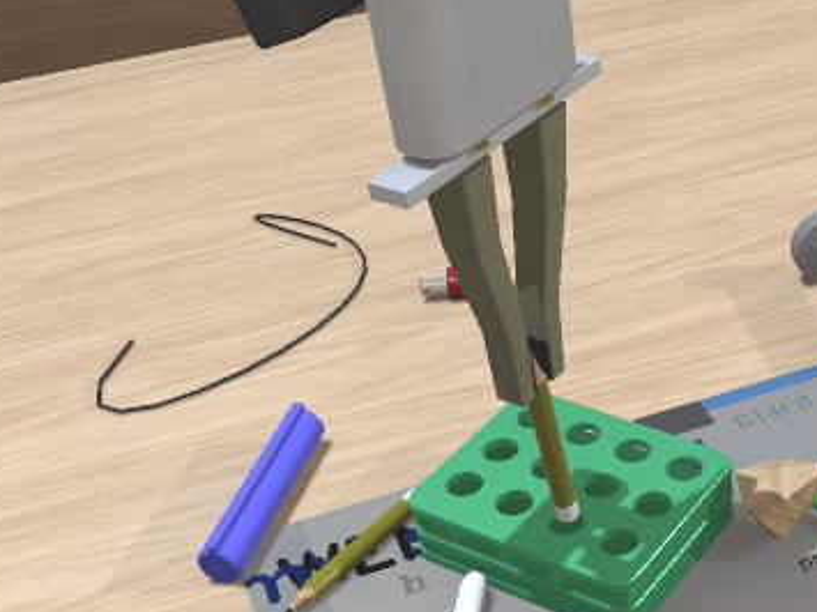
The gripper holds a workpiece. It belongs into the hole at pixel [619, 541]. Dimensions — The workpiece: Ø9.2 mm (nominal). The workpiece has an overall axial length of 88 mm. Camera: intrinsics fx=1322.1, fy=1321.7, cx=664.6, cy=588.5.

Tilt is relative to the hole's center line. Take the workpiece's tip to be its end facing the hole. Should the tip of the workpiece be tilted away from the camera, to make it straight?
No
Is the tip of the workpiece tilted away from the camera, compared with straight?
Yes
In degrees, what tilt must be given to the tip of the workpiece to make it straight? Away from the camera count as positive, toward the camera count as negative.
-4°
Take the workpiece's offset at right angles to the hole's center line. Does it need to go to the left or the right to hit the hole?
right
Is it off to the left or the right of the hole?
left
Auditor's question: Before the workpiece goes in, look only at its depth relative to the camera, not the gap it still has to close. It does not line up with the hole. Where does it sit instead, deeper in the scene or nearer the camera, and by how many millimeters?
Deeper in the scene, 5.4 mm
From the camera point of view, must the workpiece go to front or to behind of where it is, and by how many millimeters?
To front, 5.4 mm
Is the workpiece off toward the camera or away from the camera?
away from the camera
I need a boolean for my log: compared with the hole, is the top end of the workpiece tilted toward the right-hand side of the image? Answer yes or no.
no
